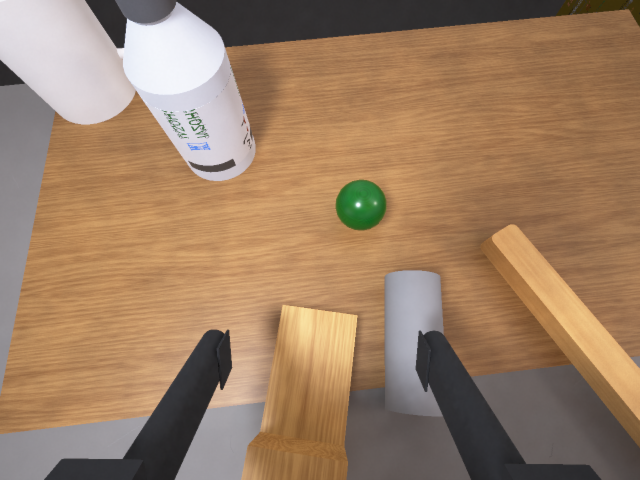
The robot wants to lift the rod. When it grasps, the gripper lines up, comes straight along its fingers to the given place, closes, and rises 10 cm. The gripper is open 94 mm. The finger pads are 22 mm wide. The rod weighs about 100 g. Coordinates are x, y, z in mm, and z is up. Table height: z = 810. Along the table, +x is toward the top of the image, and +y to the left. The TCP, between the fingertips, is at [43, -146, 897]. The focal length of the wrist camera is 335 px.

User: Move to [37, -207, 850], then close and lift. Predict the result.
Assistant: It slips out of the fingers as they lift.

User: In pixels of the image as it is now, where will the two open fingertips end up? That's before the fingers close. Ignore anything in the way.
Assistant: [345, 360] and [496, 361]

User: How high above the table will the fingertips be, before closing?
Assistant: 40 mm

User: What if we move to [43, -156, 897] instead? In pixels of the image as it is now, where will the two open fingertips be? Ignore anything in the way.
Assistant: [251, 348] and [437, 350]

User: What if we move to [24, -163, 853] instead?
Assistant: [274, 384] and [429, 385]

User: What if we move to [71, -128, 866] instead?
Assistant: [218, 303] and [370, 304]

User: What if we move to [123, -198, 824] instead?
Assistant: [329, 245] and [449, 245]

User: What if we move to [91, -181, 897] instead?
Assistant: [301, 258] and [471, 258]

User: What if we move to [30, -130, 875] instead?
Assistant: [210, 374] and [379, 375]

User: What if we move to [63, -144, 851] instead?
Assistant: [249, 318] and [392, 319]
